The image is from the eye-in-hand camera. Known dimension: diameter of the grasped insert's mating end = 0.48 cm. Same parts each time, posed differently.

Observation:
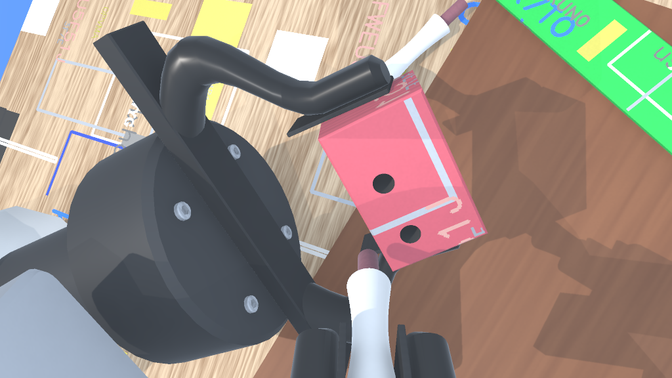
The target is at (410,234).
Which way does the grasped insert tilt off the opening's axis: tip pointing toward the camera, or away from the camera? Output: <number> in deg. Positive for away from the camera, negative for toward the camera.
1

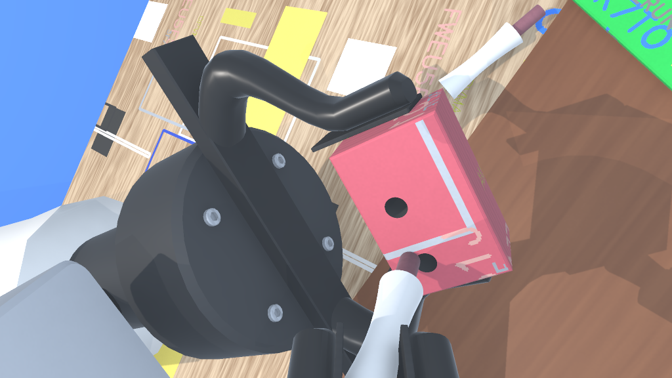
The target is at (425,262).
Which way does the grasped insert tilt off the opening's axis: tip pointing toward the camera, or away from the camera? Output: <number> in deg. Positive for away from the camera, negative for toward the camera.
0

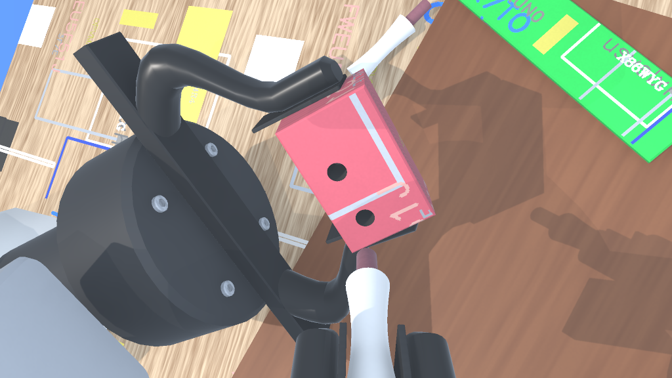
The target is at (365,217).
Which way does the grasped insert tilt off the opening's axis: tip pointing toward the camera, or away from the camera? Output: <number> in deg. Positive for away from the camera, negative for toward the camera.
0

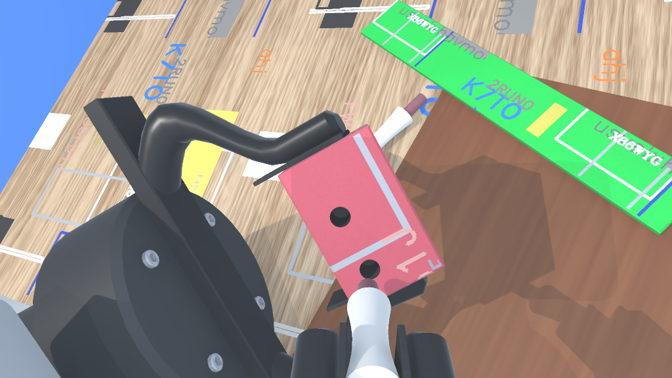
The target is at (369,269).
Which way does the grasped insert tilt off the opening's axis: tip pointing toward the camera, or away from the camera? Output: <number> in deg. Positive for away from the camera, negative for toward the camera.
-2

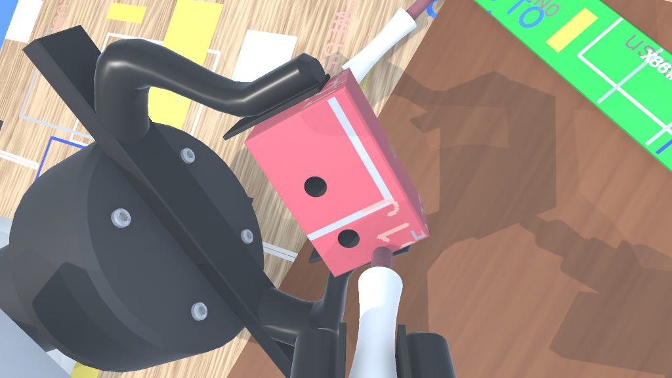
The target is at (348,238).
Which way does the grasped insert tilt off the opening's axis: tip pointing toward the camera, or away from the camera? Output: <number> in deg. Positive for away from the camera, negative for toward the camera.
-1

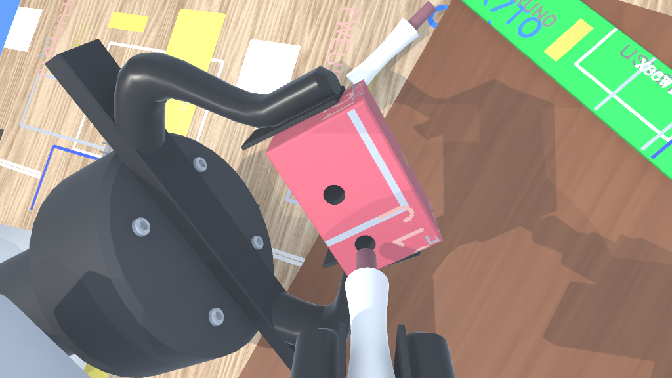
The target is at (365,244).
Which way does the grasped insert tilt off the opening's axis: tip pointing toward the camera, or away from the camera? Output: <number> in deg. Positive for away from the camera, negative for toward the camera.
0
